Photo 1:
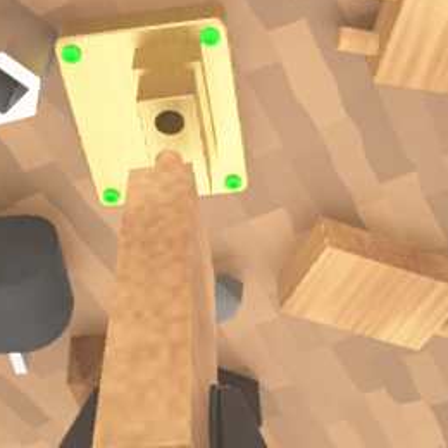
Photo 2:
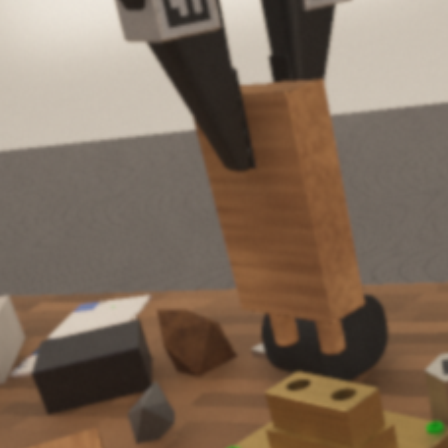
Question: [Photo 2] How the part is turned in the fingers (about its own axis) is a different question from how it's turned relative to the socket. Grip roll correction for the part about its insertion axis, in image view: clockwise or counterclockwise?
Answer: clockwise
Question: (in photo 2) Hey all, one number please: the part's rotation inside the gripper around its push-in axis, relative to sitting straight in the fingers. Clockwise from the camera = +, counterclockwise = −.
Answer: -8°
